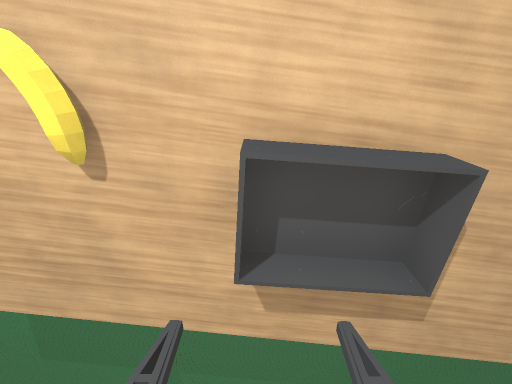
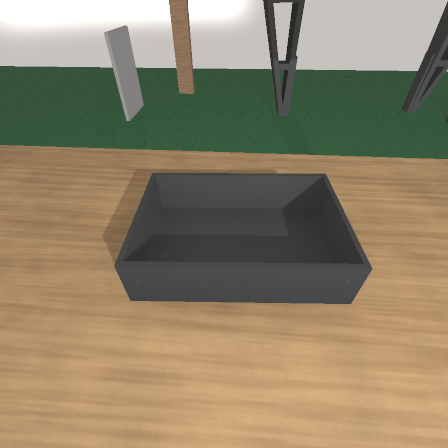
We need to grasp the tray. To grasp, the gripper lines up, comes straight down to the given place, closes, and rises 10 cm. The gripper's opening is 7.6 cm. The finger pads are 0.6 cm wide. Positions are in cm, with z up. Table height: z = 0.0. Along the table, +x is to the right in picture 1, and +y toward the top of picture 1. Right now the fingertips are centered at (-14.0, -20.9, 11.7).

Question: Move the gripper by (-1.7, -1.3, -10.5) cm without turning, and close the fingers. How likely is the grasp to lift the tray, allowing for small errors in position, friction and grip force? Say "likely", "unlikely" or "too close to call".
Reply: likely
